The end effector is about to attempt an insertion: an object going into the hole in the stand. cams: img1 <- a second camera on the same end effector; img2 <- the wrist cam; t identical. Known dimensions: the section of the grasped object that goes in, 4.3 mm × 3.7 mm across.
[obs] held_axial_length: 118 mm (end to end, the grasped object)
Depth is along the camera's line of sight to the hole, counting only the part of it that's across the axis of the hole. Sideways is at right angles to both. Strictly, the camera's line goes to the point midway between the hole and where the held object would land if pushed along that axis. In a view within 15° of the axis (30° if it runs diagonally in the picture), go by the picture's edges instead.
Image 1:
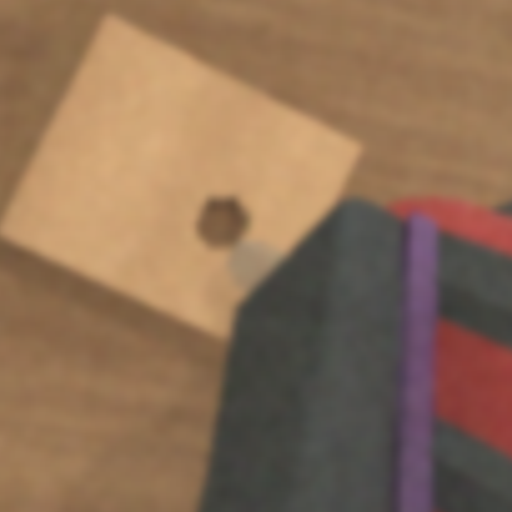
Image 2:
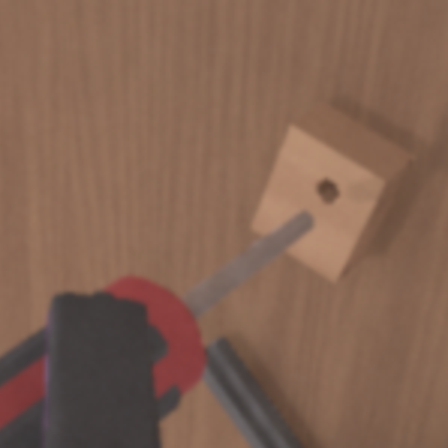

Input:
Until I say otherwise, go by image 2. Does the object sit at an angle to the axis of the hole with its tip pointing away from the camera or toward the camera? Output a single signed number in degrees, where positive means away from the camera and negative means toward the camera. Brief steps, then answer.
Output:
If it were straight, the object would be seen about 40° from end-on
It's seen about 43° from end-on
Its rear end leans 43 - 40 = 3° away from the camera, so its tip points toward the camera
Answer: -3
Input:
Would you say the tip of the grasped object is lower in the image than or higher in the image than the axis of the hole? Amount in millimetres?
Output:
Lower, 1.4 mm
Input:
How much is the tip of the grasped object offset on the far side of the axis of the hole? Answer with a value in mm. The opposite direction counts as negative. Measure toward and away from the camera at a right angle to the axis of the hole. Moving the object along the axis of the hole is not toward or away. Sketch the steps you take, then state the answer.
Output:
Image 2: tip at [306, 219], hole at [327, 191]
Image 1: tip at [248, 263], hole at [222, 223]
Let g be the gap along the axis, d the offset away from image 2's camera, and s the offset downward in image 2
s ≈ 1.4 mm
In image 2 it looks 5.9 mm out along the axis: 0.62 g + 0.79 d = 5.9
In image 1 it looks 3.6 mm out along the axis: 0.34 g - 0.92 d - 0.22 s = 3.6
Solving: g = 10.1 mm, d = -0.5 mm
Answer: -0.5
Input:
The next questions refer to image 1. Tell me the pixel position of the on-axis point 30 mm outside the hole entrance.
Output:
[334, 299]
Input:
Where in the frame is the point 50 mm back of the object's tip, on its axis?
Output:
[467, 370]
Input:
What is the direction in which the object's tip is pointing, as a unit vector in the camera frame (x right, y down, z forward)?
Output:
[-0.39, -0.16, 0.91]
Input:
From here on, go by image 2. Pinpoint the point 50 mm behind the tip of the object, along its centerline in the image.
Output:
[121, 358]
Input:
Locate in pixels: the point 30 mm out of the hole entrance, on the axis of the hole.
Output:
[239, 264]
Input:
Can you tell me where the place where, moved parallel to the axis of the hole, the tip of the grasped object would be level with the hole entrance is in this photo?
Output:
[334, 195]
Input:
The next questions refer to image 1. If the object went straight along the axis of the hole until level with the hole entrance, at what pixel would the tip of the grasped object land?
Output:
[214, 239]
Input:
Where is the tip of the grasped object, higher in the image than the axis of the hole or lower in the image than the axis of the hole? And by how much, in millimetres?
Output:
Lower, 1.3 mm
